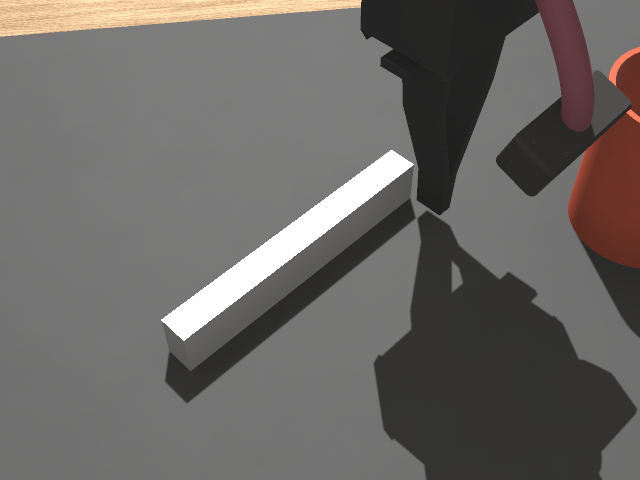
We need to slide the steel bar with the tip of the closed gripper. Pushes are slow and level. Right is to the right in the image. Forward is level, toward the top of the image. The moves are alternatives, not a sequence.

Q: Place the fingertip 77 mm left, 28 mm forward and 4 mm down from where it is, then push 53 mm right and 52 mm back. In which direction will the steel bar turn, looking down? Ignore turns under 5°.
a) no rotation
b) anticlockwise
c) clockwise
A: c

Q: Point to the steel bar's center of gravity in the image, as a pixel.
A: (297, 252)

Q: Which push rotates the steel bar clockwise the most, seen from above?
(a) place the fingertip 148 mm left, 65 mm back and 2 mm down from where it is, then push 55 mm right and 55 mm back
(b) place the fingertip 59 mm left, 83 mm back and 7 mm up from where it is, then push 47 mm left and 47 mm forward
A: (b)

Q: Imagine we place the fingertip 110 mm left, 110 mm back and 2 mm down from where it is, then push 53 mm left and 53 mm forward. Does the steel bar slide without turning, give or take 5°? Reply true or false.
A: false

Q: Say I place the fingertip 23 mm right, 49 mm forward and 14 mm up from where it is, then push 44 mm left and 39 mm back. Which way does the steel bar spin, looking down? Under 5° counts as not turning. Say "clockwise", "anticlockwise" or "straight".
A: straight

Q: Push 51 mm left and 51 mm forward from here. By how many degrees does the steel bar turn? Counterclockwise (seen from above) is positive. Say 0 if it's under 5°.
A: 28

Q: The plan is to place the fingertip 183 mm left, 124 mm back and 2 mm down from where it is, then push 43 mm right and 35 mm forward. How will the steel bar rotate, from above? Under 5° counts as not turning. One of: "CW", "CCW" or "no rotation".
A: no rotation
